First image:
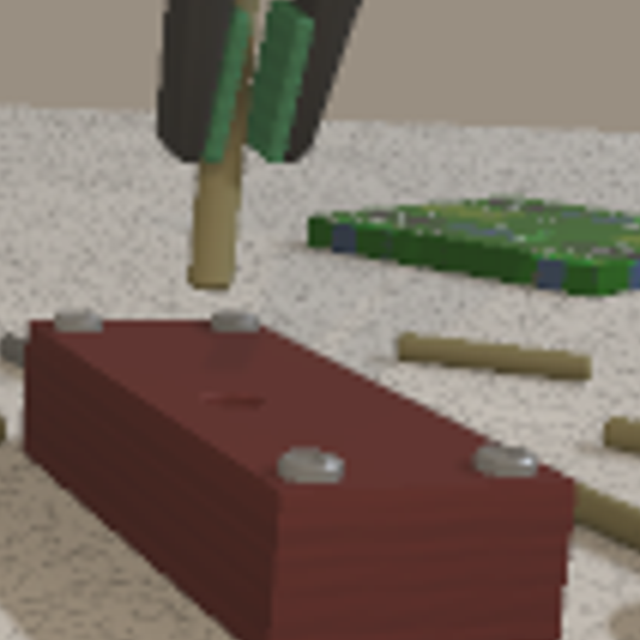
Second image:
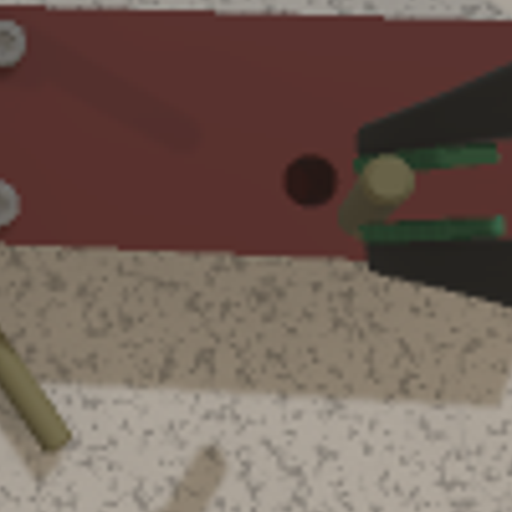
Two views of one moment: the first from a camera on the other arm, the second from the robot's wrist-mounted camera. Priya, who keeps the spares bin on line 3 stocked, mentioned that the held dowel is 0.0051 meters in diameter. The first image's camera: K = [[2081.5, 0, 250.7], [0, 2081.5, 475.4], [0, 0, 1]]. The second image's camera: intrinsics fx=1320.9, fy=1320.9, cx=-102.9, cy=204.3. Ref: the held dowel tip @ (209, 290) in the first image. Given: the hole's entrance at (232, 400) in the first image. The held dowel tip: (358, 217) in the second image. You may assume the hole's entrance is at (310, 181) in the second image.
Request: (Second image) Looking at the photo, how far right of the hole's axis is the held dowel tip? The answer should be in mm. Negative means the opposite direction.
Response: 3
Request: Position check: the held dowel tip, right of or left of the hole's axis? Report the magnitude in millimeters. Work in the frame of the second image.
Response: 3 mm right
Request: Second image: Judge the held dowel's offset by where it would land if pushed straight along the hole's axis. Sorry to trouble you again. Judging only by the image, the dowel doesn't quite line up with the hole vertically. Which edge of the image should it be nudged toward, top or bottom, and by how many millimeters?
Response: Top, 5 mm
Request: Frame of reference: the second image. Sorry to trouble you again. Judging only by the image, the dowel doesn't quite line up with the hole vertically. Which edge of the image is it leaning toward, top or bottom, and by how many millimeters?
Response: Bottom, 5 mm
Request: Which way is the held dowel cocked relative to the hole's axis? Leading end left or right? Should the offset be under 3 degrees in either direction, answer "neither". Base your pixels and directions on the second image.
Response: Right
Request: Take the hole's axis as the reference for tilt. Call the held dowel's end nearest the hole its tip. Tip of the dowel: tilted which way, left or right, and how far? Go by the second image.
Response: 10° to the right
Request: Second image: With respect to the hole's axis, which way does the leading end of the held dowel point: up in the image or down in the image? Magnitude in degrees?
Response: 6 degrees down
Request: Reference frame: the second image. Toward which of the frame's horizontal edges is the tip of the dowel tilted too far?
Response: Toward the bottom edge
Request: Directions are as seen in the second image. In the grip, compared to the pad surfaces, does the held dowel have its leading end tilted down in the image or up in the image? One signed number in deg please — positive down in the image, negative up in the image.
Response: 7
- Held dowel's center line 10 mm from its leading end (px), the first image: (217, 201)
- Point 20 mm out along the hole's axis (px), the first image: (244, 227)
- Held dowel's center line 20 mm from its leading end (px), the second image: (374, 197)
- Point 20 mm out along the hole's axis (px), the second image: (348, 175)
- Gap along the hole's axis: 13 mm
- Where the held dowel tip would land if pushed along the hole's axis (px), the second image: (332, 219)
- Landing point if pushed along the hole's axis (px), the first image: (201, 407)
